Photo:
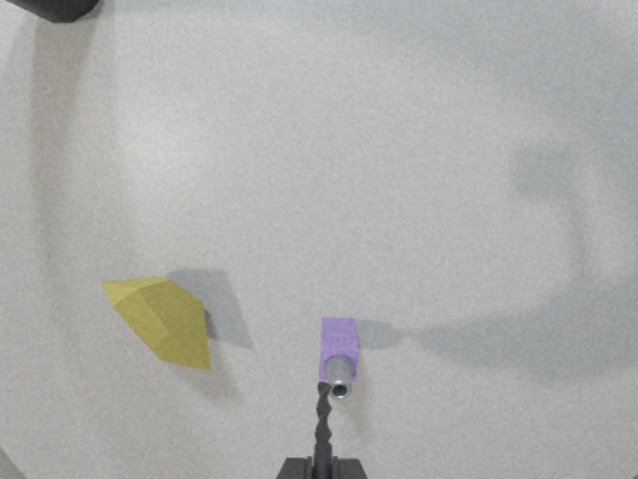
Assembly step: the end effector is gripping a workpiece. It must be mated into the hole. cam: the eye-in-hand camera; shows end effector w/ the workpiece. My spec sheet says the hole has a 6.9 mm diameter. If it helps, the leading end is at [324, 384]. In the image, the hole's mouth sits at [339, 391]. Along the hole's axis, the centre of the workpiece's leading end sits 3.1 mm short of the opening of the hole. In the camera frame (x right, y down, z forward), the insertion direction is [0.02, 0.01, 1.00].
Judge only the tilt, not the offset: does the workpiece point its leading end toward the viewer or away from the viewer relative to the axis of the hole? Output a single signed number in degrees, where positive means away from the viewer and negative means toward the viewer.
-0.6
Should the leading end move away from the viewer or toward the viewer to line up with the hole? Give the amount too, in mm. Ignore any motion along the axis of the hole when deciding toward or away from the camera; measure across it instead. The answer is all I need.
away, 6 mm
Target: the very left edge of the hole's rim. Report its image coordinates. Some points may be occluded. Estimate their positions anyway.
[332, 391]
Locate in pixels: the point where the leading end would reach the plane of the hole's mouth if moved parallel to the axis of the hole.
[325, 380]
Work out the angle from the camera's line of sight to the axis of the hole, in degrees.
36.4°
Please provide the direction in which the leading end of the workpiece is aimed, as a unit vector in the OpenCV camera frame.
[0.03, 0.00, 1.00]
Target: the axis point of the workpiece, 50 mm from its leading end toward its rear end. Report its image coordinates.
[322, 467]
